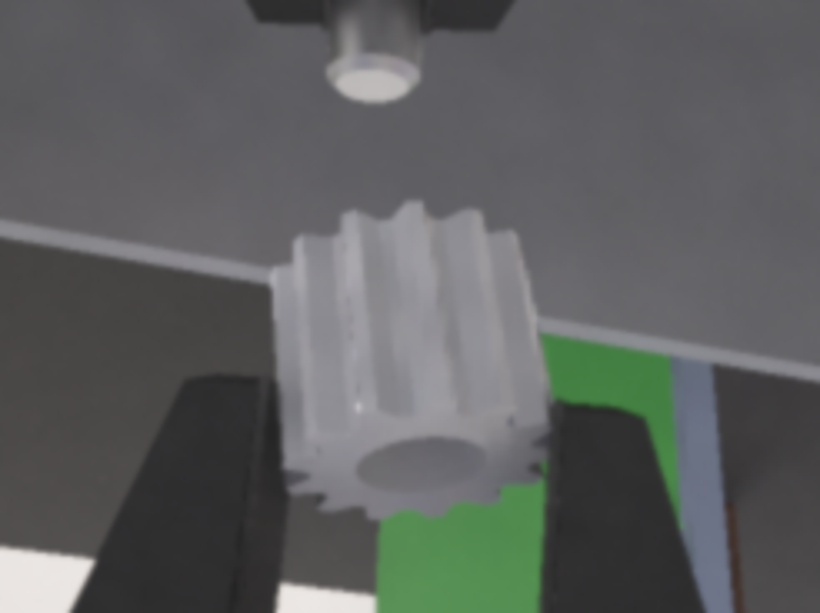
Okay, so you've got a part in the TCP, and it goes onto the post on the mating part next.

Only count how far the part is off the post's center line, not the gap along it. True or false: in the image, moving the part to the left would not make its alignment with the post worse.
True
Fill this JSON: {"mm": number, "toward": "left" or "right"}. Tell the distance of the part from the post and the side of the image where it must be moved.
{"mm": 3, "toward": "left"}
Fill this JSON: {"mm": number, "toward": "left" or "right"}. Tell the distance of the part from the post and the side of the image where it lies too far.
{"mm": 3, "toward": "right"}
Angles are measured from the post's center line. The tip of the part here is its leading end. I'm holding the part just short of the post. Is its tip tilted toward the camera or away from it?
Away from the camera.
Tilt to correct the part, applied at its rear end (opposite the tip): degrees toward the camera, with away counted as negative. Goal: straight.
-15.2°
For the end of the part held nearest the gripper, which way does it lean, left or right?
right
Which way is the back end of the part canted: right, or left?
It's canted right.
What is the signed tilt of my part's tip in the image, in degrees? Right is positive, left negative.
-7.6°
